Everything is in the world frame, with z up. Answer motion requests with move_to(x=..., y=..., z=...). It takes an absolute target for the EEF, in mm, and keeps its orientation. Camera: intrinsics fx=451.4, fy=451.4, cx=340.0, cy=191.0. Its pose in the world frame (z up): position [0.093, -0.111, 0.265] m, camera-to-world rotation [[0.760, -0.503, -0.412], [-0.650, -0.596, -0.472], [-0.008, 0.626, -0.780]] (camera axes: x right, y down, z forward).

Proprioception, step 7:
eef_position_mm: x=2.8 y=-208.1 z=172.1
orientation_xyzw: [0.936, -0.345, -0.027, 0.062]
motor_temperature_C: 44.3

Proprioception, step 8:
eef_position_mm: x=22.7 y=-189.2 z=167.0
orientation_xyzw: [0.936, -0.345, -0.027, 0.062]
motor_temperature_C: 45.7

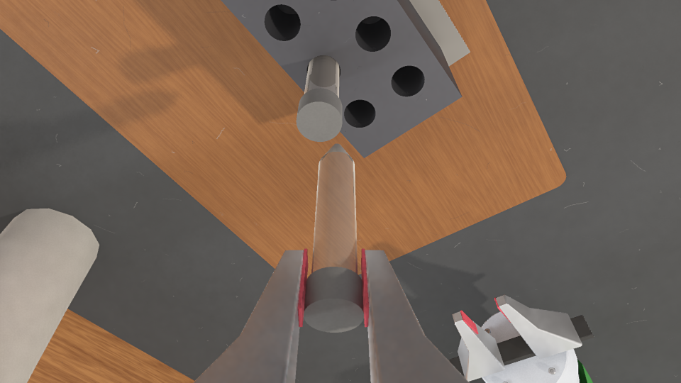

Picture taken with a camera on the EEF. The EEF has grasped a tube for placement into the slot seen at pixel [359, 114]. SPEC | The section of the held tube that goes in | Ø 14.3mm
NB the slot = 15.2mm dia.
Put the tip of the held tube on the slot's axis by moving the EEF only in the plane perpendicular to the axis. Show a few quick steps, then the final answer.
Now at x=22.7 y=-189.2 z=167.0
Move by x=5.8 y=-9.3 z=0.0
x: 22.7 + 5.8 = 28.5
y: -189.2 - 9.3 = -198.5
z: 167.0 + 0.0 = 167.0
Final answer: move_to(x=28.5, y=-198.5, z=167.0)
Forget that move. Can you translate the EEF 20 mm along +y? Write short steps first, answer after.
Now at x=22.7 y=-189.2 z=167.0
Move by x=0.0 y=20.0 z=0.0
x: 22.7 + 0.0 = 22.7
y: -189.2 + 20.0 = -169.2
z: 167.0 + 0.0 = 167.0
Final answer: move_to(x=22.7, y=-169.2, z=167.0)
